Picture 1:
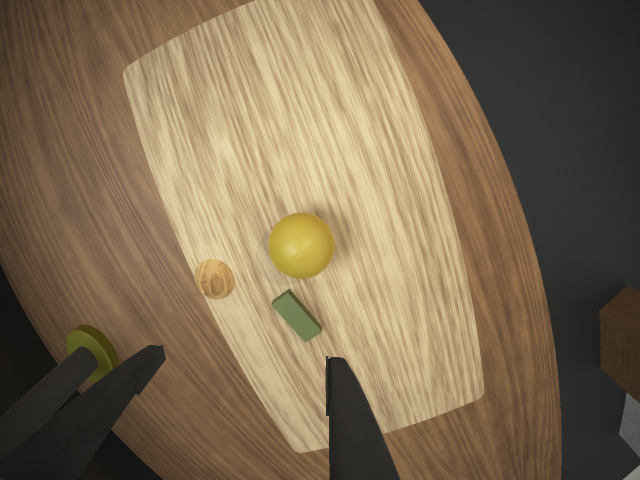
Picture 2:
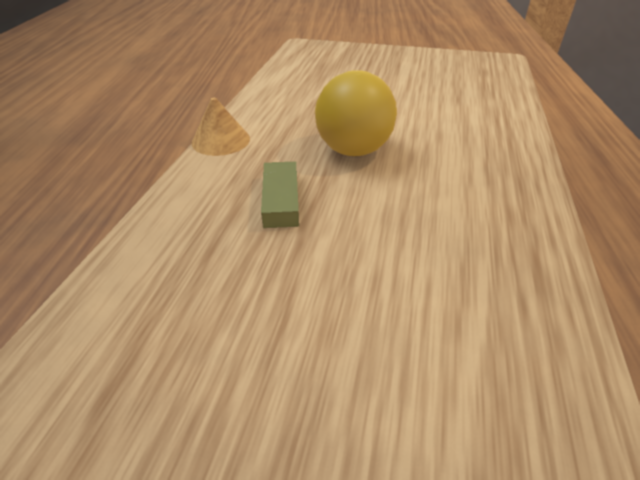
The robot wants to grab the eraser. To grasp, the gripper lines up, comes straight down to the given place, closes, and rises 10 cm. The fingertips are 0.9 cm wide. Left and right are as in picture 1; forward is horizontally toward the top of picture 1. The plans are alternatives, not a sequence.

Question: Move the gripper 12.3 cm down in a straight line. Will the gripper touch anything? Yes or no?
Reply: No

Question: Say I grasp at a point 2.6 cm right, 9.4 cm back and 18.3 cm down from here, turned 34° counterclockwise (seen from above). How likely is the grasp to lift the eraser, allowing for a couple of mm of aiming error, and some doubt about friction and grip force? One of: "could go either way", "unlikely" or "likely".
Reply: could go either way

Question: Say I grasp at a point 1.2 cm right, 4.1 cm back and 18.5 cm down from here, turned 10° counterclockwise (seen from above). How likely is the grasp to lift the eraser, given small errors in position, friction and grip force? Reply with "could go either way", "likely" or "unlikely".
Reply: unlikely

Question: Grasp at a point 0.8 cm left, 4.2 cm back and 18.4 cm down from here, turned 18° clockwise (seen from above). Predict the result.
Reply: It slips out as the fingers close.

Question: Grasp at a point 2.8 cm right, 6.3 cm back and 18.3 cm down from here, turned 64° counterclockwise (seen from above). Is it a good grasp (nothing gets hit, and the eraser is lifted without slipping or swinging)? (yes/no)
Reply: yes

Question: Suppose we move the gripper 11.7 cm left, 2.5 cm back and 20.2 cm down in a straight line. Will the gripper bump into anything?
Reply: Yes.

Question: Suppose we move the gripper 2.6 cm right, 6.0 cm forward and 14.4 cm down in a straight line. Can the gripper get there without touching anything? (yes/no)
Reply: yes

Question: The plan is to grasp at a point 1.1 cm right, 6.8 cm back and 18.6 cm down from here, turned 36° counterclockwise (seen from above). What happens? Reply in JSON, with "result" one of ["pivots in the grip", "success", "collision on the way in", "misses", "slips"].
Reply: {"result": "success"}

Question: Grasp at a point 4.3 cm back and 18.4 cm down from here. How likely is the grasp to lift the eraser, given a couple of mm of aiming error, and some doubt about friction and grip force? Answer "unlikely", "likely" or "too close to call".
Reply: unlikely

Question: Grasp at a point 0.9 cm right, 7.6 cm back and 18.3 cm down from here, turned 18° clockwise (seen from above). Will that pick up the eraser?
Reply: Yes.

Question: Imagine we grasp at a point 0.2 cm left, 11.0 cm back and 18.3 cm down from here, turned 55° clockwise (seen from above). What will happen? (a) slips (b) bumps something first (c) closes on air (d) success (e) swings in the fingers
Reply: c

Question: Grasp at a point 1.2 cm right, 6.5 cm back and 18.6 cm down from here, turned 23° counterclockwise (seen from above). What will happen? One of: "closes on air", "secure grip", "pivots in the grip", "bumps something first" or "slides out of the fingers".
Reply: secure grip
